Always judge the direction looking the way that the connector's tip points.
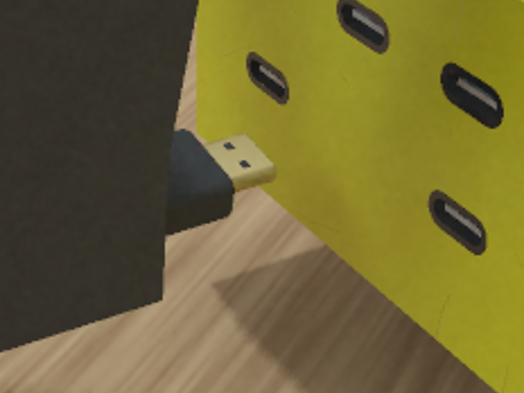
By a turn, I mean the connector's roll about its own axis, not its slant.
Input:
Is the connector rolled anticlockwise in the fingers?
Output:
No
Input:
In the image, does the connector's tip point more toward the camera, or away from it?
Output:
Away
